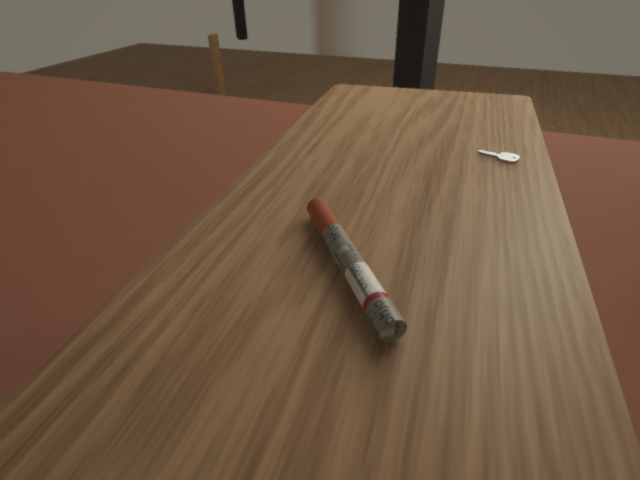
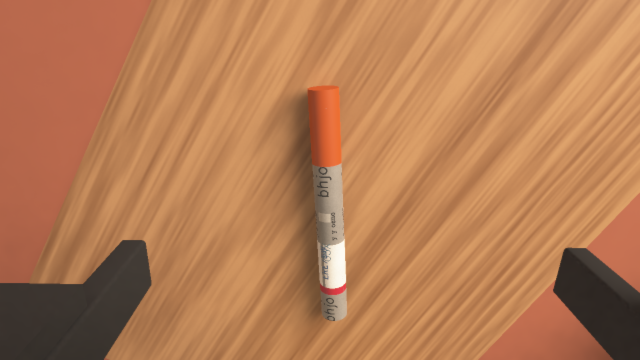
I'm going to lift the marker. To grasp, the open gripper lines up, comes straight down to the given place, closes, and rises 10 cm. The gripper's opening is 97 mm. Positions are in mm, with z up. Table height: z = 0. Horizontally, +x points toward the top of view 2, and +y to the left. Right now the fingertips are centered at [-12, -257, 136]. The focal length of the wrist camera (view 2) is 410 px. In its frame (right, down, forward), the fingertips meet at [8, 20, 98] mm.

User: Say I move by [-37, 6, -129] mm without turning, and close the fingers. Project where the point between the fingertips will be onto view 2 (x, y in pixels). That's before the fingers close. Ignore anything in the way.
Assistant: [323, 196]

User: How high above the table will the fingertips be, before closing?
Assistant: 7 mm

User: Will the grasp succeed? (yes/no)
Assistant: yes

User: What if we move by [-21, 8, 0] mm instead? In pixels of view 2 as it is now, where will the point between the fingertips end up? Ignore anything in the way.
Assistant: [322, 337]

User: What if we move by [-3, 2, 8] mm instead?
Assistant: [346, 296]

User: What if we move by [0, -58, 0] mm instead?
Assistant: [595, 265]

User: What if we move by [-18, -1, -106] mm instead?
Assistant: [338, 180]

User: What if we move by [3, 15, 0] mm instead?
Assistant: [290, 255]

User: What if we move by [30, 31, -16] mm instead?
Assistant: [228, 127]

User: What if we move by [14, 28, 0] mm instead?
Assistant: [234, 214]
